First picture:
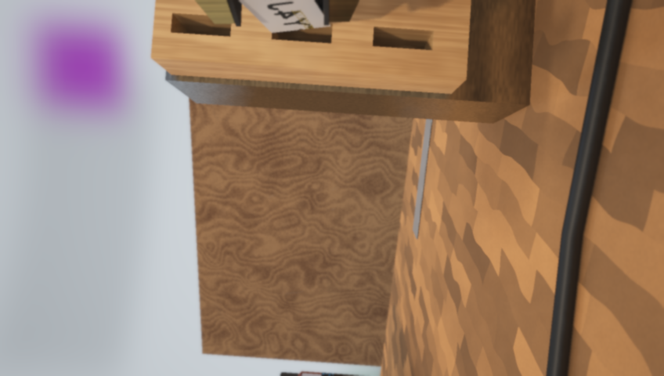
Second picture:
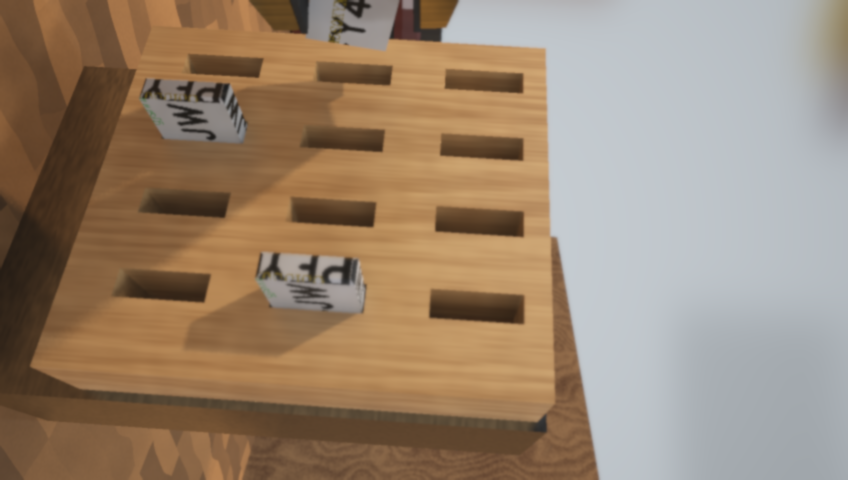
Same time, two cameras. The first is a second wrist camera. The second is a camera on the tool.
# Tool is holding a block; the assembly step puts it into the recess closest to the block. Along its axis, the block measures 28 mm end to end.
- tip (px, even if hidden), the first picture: [301, 21]
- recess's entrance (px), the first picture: [302, 31]
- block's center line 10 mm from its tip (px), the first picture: [289, 6]
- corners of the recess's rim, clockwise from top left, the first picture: [272, 19], [332, 23], [331, 43], [271, 39]
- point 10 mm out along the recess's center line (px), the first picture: [299, 18]
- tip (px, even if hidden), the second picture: [346, 38]
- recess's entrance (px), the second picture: [352, 73]
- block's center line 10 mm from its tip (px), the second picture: [352, 2]
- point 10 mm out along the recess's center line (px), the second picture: [348, 40]
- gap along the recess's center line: 10 mm
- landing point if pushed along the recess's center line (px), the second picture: [350, 70]
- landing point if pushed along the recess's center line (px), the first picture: [303, 34]
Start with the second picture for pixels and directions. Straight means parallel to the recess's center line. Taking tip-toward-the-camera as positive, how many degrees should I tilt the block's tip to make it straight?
3 degrees
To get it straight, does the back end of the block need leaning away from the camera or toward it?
Away from the camera
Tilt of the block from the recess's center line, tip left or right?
left
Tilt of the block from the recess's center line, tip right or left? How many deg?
left, 13°
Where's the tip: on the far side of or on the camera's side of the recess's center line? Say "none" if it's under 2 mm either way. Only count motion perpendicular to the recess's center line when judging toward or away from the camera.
none
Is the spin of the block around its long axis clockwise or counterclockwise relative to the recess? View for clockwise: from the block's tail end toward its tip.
counterclockwise
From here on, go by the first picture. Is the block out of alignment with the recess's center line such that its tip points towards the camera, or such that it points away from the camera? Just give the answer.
towards
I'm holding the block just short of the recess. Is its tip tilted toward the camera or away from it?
Toward the camera.
